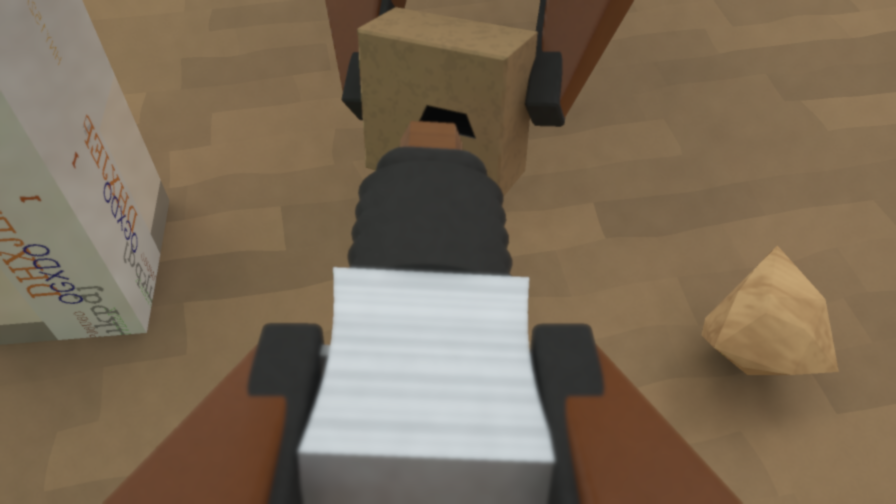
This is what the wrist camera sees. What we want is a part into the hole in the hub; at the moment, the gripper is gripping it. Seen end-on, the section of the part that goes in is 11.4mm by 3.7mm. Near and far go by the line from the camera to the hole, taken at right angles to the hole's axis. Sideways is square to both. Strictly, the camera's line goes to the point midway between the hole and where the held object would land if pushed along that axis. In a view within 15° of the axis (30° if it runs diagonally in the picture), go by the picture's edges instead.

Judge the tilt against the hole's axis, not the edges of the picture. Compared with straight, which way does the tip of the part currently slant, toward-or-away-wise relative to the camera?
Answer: Away from the camera
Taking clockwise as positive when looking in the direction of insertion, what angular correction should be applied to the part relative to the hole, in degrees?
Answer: -4°
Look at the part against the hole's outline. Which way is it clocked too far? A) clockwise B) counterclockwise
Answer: A
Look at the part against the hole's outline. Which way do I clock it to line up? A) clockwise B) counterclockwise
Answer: B
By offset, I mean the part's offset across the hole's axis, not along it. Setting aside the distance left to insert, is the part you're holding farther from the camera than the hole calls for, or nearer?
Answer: Nearer
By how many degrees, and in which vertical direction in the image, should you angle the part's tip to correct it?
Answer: 20° down
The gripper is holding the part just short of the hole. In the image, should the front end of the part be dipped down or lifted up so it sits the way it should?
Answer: down
